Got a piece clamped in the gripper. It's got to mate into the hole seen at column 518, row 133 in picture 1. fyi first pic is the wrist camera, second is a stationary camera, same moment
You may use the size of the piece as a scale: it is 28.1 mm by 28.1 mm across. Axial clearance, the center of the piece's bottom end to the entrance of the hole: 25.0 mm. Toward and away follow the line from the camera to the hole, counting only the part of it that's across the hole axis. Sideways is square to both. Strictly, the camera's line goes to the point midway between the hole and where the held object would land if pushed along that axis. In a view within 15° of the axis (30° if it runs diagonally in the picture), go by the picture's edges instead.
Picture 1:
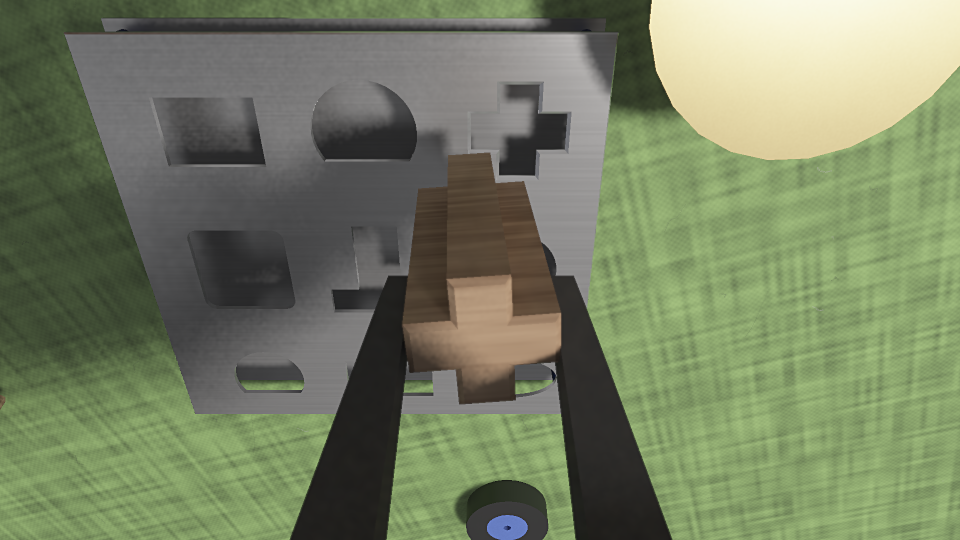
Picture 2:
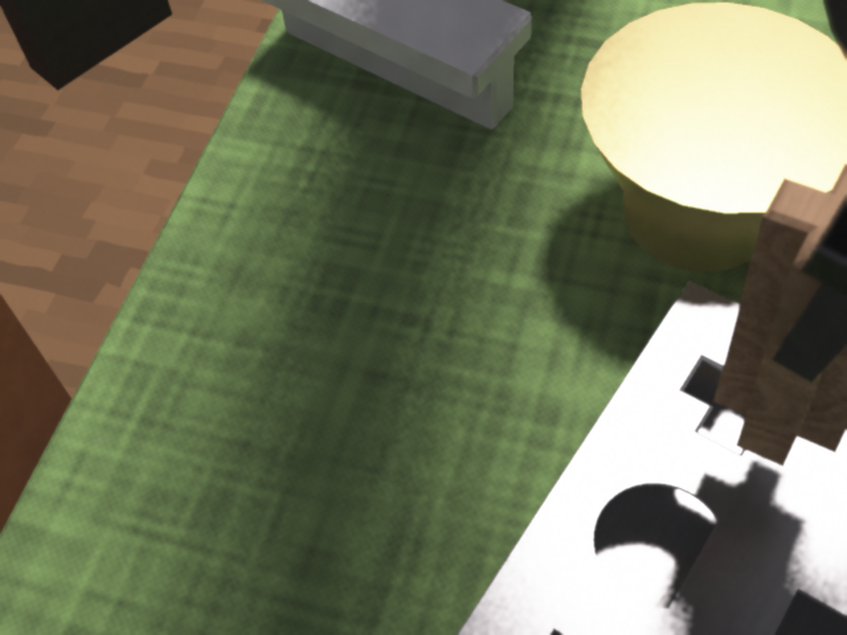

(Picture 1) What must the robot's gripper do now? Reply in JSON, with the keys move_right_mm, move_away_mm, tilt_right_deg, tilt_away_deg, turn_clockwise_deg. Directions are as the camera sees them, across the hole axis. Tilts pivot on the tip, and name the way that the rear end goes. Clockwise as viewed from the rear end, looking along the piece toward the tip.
{"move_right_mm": 14.1, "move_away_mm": -9.4, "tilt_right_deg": -3, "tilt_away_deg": 3, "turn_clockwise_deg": 3}
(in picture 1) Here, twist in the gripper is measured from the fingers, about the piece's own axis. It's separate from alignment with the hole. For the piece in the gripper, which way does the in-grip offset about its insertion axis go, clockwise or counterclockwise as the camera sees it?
counterclockwise
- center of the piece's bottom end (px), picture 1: (472, 202)
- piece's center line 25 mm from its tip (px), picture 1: (475, 244)
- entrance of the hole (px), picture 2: (743, 399)
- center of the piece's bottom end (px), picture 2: (781, 411)
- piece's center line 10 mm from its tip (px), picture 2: (789, 387)
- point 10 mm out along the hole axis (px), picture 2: (751, 379)
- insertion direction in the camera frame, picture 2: [0.06, 0.55, 0.84]
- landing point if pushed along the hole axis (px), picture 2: (758, 459)
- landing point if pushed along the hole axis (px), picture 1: (473, 165)
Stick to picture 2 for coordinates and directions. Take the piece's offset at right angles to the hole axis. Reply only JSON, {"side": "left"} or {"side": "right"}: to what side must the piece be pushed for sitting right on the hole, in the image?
{"side": "left"}
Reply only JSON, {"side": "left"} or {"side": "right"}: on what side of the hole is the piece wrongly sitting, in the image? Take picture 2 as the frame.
{"side": "right"}
